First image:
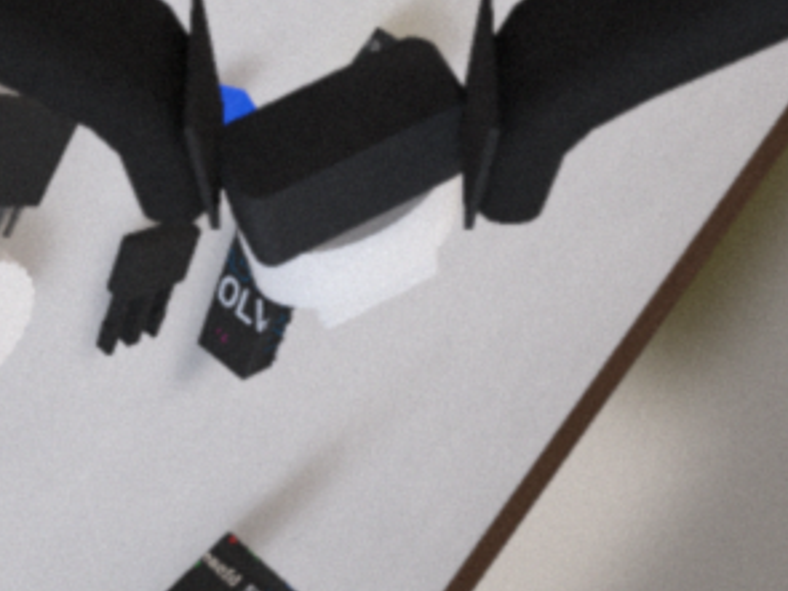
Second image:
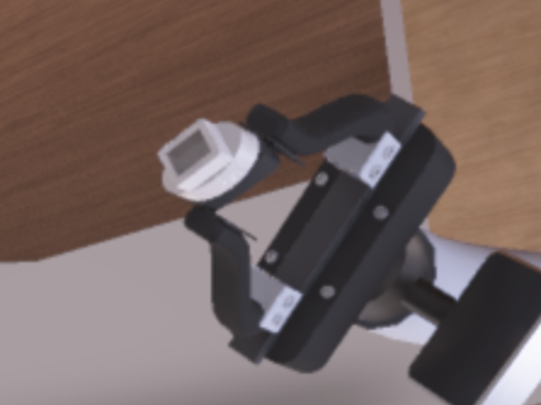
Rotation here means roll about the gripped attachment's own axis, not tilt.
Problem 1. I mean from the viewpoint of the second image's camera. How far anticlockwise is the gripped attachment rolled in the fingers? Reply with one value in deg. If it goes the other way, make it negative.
-27

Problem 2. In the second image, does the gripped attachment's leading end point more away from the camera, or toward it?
toward
